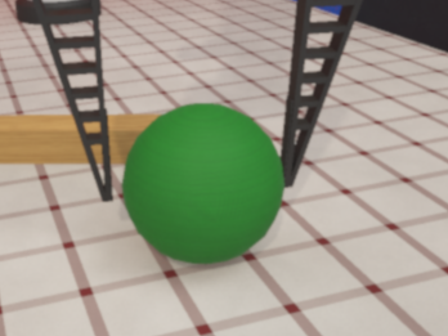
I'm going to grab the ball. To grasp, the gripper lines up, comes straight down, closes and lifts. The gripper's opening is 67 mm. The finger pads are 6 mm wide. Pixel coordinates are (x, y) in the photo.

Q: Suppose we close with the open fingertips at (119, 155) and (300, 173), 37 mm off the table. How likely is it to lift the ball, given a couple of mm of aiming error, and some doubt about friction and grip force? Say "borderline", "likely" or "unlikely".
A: borderline
